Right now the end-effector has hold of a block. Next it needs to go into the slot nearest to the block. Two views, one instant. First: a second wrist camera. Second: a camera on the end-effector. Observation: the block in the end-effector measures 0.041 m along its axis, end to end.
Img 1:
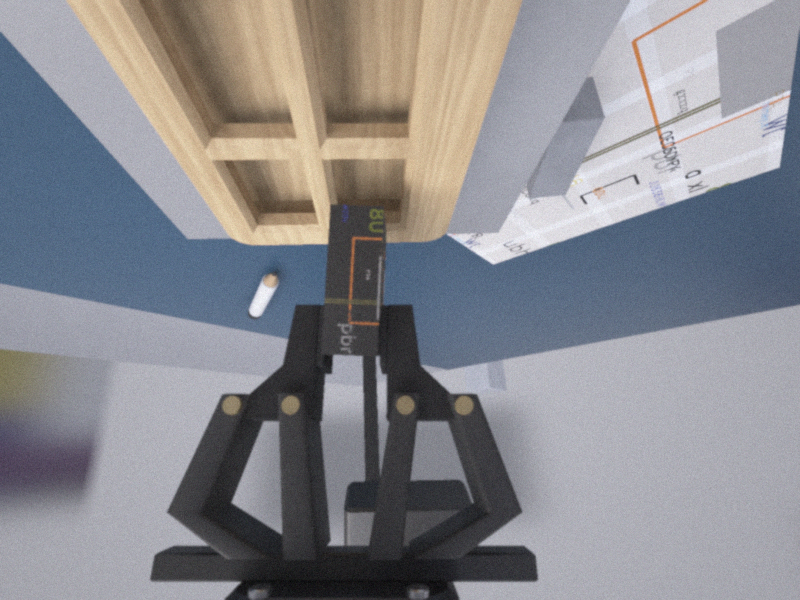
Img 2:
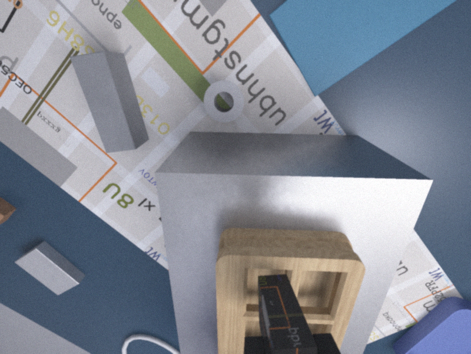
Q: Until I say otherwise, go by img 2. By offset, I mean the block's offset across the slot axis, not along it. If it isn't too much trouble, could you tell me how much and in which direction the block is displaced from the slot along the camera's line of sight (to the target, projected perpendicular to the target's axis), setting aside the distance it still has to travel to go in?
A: 3.0 mm toward the camera
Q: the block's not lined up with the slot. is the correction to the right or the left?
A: to the left
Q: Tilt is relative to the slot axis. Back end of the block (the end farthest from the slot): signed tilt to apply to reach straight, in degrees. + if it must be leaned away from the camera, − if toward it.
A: 13°
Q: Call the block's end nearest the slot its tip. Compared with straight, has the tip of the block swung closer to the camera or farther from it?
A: farther
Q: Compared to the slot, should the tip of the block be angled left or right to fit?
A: Right.
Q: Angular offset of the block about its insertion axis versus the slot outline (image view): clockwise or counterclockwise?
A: counterclockwise
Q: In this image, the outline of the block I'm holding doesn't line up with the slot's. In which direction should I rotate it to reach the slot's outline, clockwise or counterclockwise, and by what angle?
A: Clockwise, 3°.
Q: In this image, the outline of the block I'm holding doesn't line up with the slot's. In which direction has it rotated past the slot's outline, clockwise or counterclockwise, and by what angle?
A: Counterclockwise, 3°.
